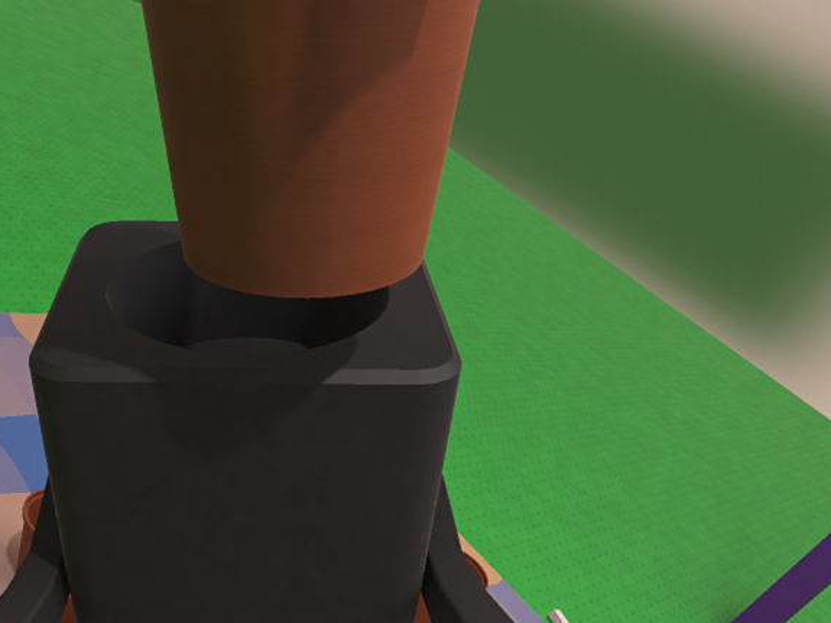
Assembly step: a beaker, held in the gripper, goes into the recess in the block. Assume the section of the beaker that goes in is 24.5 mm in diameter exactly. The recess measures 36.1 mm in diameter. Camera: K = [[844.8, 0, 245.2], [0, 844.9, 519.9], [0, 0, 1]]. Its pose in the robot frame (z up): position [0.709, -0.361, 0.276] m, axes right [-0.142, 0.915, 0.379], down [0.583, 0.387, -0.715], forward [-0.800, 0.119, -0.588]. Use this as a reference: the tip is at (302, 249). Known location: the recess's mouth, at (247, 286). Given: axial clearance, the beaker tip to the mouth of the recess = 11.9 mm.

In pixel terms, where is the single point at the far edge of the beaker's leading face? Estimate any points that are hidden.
(300, 211)
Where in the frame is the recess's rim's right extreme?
(389, 288)
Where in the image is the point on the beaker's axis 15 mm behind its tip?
(306, 88)
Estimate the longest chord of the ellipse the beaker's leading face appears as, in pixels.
239
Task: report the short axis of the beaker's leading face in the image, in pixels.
86
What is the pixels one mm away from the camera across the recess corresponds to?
3.3
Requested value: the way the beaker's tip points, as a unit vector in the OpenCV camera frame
[0.02, 0.79, 0.61]
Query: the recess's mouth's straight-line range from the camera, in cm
11.2 cm
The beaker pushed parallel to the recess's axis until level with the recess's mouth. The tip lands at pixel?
(298, 354)
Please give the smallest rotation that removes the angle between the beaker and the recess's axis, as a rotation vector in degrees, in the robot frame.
[-1, 1, 1]
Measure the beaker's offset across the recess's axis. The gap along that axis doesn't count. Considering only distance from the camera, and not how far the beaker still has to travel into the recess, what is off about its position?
It is too close to the camera
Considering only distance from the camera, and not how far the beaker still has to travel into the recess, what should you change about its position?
Move it farther from the camera
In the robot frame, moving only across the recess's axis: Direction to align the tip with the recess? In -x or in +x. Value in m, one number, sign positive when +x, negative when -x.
-0.0168
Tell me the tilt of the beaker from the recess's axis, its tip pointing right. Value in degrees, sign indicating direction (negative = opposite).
1
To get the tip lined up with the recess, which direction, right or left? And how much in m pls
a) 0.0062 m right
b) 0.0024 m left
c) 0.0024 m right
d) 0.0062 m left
d
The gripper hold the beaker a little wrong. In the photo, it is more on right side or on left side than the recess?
Right side
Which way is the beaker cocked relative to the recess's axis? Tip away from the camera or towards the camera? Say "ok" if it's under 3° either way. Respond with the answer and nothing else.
ok
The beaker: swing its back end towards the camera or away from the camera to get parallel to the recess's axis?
towards
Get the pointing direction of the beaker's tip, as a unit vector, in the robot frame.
[-0.03, 0.39, -0.92]
